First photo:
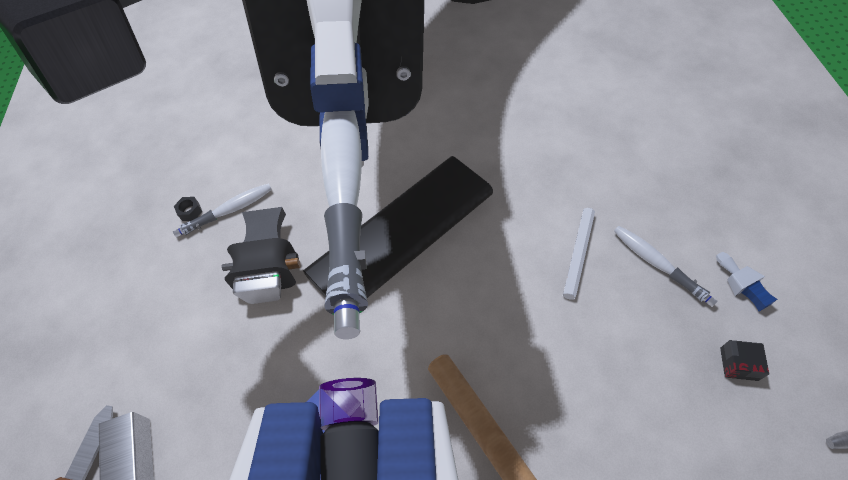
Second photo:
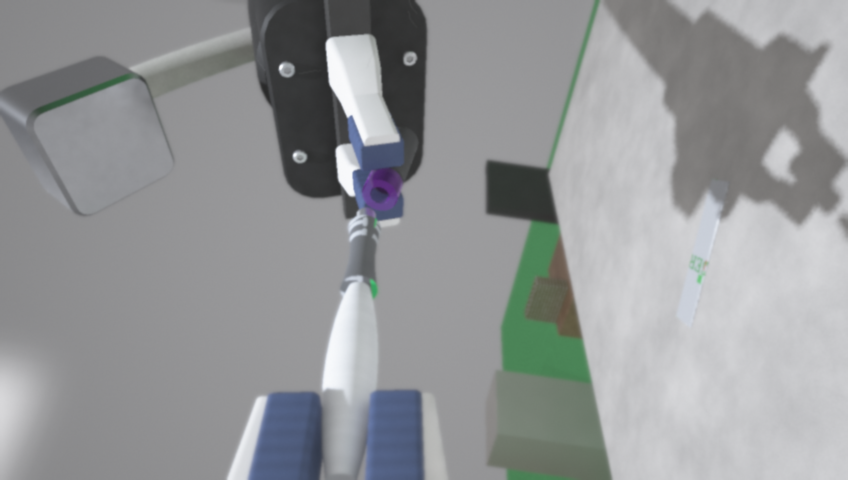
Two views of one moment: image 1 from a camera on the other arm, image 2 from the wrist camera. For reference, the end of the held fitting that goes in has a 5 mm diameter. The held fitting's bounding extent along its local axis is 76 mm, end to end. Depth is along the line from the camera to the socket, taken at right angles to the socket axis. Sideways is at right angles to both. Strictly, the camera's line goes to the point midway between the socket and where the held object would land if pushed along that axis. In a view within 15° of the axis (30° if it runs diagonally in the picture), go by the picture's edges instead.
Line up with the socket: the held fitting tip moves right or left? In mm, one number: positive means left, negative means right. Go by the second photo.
-1.2
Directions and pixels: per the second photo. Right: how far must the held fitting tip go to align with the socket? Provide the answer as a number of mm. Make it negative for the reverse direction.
1.2
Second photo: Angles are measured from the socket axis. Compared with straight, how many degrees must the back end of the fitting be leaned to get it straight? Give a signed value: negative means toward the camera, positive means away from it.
+5°
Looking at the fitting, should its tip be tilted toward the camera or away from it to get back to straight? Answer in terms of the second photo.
toward
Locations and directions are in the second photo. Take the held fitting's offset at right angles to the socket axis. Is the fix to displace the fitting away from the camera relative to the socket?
No
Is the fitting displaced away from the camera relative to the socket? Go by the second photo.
Yes
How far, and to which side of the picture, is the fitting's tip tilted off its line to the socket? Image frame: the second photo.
10° to the left
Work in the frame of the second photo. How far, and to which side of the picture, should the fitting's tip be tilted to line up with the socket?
10° to the right
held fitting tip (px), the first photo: [347, 333]
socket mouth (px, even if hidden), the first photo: [347, 384]
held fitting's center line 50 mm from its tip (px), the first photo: [341, 157]
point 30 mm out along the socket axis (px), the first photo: [341, 242]
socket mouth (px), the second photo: [379, 195]
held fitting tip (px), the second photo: [366, 214]
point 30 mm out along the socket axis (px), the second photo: [351, 261]
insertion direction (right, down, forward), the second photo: [0.17, -0.60, 0.78]
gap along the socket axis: 9.4 mm
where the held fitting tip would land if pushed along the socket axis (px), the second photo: [374, 196]
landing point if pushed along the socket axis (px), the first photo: [349, 382]
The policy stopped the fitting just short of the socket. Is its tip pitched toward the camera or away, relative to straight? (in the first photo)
Its tip is pitched toward the camera.
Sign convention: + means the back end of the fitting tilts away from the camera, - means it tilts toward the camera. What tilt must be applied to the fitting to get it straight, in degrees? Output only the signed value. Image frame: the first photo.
-11
